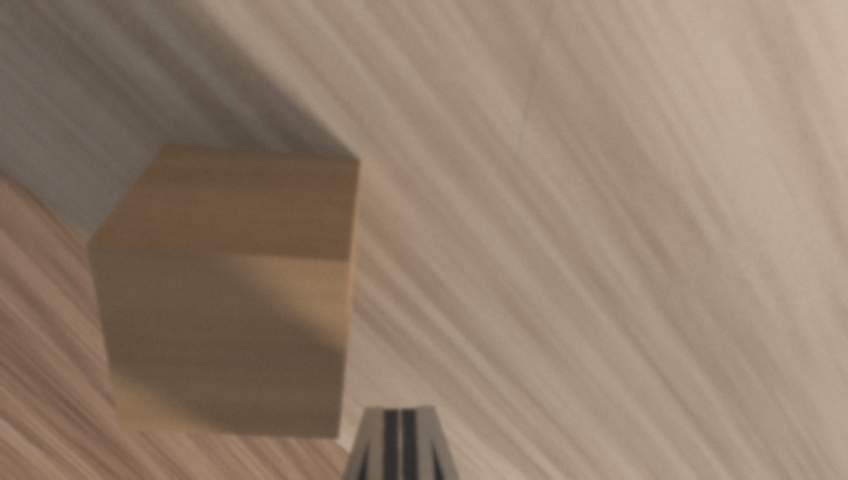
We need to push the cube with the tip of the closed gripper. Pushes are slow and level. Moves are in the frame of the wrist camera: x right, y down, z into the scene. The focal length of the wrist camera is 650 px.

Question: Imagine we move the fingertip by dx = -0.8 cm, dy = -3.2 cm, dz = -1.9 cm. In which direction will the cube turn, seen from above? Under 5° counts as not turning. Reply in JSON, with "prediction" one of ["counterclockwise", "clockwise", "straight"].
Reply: {"prediction": "counterclockwise"}
